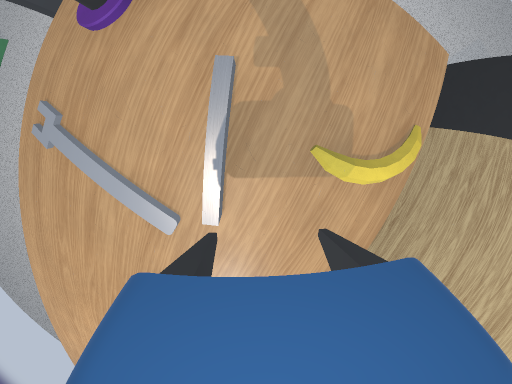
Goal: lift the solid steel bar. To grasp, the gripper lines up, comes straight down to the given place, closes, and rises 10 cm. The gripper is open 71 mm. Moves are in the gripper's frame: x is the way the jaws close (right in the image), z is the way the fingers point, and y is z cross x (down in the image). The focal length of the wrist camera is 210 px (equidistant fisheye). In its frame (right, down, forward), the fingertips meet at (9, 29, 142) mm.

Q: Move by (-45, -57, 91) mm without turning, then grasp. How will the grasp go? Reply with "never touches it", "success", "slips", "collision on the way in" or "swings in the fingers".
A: success

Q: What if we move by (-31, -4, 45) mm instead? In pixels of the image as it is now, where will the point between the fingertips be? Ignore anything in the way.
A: (229, 206)

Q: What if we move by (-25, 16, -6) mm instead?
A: (232, 259)
